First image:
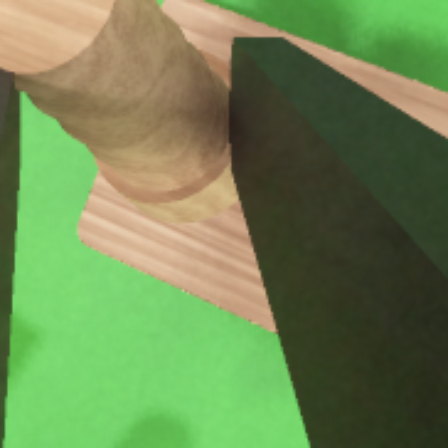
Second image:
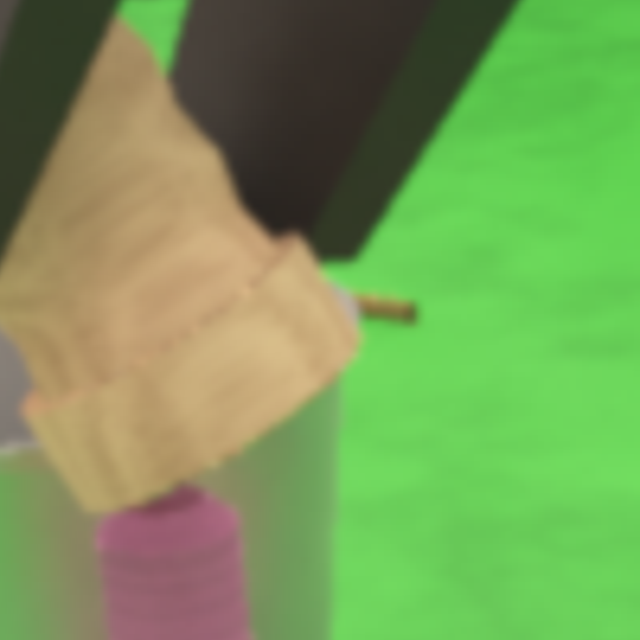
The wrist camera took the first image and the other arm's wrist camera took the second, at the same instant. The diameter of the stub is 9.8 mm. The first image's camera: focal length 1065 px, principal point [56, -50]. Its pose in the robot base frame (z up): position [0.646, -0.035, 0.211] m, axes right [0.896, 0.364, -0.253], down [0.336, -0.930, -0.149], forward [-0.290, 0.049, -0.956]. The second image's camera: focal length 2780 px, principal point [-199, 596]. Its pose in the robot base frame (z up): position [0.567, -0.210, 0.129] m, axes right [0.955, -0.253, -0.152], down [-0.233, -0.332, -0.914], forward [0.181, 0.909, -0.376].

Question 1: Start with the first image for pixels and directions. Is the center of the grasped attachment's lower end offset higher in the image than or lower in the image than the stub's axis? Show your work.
Leading end at [188, 145], stub at [178, 114]
Gap along the axis ≈ 5.4 mm
Pushed straight on, it lands at [194, 144]
Its miss has a component of 30.1 px down in the image
Scale that way ≈ 7.28 px/mm
Offset = 30.1 / 7.28 = 4.1 mm
Answer: lower
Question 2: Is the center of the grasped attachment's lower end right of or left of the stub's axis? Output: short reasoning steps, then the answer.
Leading end at [188, 145], stub at [178, 114]
Gap along the axis ≈ 5.4 mm
Pushed straight on, it lands at [194, 144]
Its miss has a component of 15.1 px right
Scale that way ≈ 7.12 px/mm
Offset = 15.1 / 7.12 = 2.1 mm
Answer: right
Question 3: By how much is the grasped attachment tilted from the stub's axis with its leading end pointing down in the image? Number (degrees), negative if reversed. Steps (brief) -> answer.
Leading end at [188, 145]
30 mm back along its center line: [92, 48]
If it were straight, that would be at [151, 152]
The difference has a component of 105.0 px up in the image
At about 9.16 px/mm, that's 105.0 / 9.16 = 11.5 mm
Its back end leans asin(11.5 / 30) = 23° that way, so its leading end points down in the image
Answer: 23
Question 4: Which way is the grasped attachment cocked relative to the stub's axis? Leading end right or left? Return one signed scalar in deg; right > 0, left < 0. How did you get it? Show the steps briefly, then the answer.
Leading end at [188, 145]
30 mm back along its center line: [92, 48]
If it were straight, that would be at [151, 152]
The difference has a component of 64.0 px left
At about 8.86 px/mm, that's 64.0 / 8.86 = 7.2 mm
Its back end leans asin(7.2 / 30) = 14° that way, so its leading end points right
Answer: 14
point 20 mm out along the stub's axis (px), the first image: [154, 113]
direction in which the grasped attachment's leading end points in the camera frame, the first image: [0.46, 0.50, 0.73]
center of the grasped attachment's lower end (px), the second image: [222, 424]
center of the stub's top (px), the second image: [164, 498]
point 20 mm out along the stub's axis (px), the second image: [132, 214]
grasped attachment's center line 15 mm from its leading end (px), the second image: [101, 235]
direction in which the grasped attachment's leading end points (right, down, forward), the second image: [0.55, 0.82, 0.16]
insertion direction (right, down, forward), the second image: [0.15, 0.91, 0.38]
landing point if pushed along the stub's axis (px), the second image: [229, 499]
